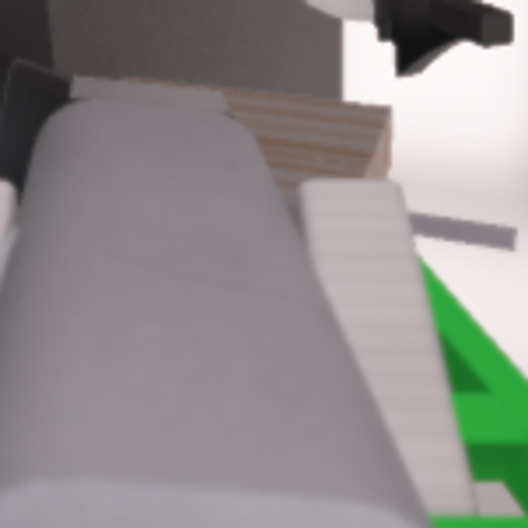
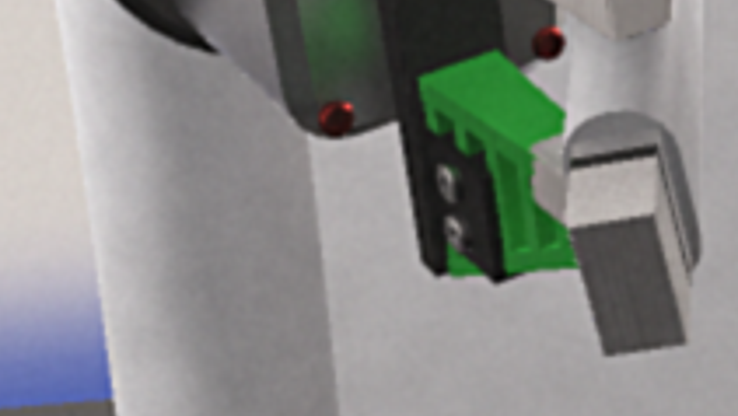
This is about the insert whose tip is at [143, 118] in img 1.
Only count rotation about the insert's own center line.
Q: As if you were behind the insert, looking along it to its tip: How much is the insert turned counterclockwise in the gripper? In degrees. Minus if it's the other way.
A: -7
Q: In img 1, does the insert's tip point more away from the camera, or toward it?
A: Away
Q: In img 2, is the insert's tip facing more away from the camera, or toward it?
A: Toward
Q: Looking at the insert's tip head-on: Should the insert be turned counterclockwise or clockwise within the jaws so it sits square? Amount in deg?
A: Clockwise, 7 degrees
